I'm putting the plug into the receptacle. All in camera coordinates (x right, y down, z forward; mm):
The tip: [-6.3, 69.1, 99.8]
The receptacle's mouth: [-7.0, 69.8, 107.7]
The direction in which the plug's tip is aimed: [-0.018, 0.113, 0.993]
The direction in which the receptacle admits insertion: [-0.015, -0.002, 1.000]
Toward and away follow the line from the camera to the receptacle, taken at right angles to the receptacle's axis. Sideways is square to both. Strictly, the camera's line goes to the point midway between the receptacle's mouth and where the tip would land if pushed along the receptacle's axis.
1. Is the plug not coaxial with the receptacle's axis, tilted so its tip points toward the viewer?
no
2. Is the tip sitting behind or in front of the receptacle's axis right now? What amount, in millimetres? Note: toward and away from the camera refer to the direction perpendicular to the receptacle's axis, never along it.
in front, 0.7 mm
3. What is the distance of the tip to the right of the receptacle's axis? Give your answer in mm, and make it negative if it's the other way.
0.5
